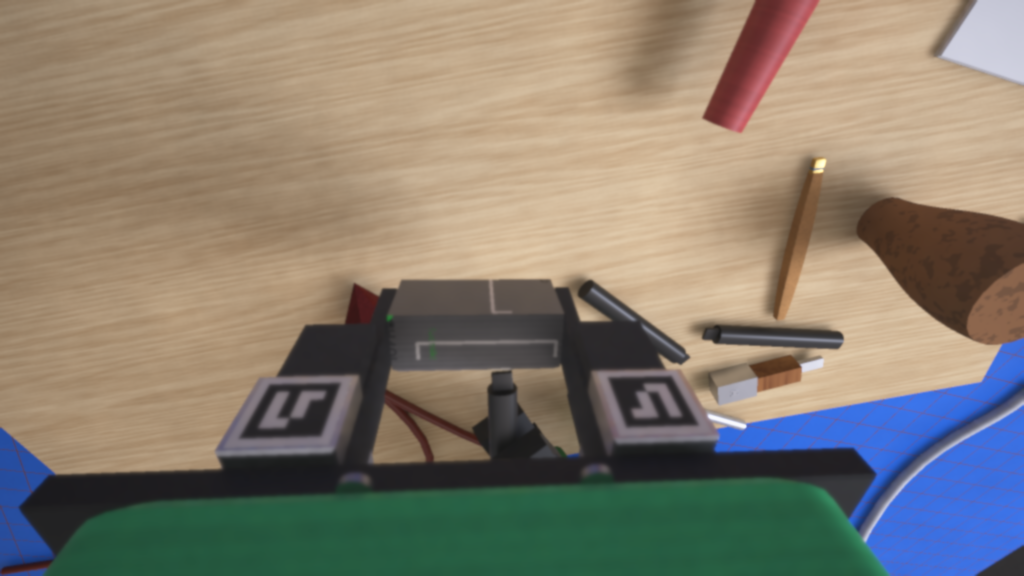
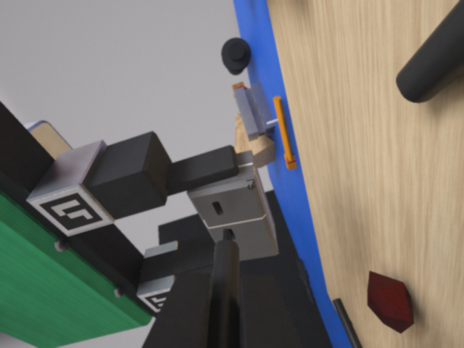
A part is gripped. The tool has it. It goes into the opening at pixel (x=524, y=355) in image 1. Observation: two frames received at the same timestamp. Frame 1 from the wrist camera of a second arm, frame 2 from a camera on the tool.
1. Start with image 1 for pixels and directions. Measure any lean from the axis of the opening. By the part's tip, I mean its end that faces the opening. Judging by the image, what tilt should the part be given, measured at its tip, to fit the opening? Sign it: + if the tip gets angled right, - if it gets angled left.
2°
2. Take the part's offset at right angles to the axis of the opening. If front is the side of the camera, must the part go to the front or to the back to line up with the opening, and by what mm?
To the front, 1.0 mm.
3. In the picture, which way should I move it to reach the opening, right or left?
right
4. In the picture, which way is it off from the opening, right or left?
left
